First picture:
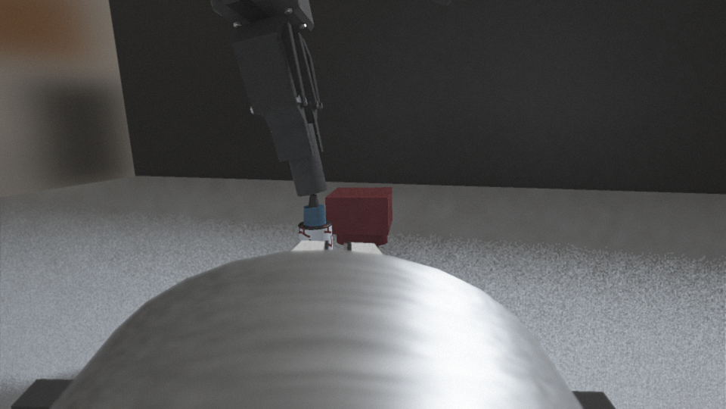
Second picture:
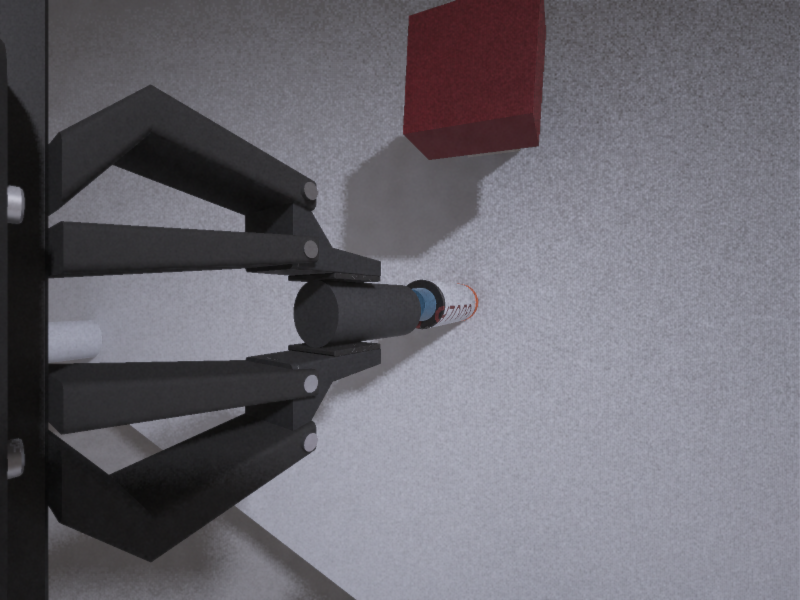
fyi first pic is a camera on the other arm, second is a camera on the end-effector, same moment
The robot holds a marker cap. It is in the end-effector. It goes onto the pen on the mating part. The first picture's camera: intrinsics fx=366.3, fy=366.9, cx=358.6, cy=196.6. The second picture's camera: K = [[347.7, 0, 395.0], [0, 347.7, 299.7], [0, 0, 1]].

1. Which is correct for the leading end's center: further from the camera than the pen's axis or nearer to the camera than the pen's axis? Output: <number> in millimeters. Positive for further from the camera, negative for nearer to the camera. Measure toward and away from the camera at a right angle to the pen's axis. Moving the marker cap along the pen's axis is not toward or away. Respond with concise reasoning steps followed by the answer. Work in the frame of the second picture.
The second picture: leading end at x=399, y=310, pen at x=402, y=305
The first picture: leading end at x=312, y=192, pen at x=313, y=194
Let g be the gap along the axis, d the offset away from the second picture's camera, and s the offset downward in the second picture
s ≈ 1.9 mm
In the second picture it looks 1.0 mm out along the axis: 0.42 g + 0.91 d - 0.01 s = 1.0
In the first picture it looks 1.6 mm out along the axis: 0.98 g + 0.03 d - 0.18 s = 1.6
Solving: g = 2.0 mm, d = 0.2 mm
Final answer: 0.2
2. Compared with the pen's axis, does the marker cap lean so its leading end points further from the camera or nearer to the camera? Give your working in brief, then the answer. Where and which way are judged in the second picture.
If it were straight, the marker cap would be seen about 26° from end-on
It's seen about 36° from end-on
Its rear end leans 36 - 26 = 10° further from the camera, so its leading end points nearer to the camera
Final answer: nearer
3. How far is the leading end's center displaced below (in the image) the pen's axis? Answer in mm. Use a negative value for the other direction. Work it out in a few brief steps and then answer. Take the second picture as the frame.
Leading end at x=399, y=310, pen at x=402, y=305
Gap along the axis ≈ 1.9 mm
Pushed straight on, it lands at x=401, y=310
Its miss has a component of 4.6 px toward the bottom of the picture
Scale that way ≈ 2.38 px/mm
Offset = 4.6 / 2.38 = 1.9 mm
Final answer: 1.9
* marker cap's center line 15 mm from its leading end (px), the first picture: x=307, y=171
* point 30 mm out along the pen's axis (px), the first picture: x=310, y=151
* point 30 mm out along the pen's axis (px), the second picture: x=365, y=307
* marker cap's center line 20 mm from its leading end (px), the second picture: x=368, y=311
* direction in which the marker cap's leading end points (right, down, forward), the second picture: [0.59, 0.00, 0.81]
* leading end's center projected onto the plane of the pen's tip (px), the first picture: x=312, y=195
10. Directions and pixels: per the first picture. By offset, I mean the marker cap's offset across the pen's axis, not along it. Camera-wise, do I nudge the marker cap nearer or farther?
farther
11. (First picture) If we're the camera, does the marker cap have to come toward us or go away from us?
away from us
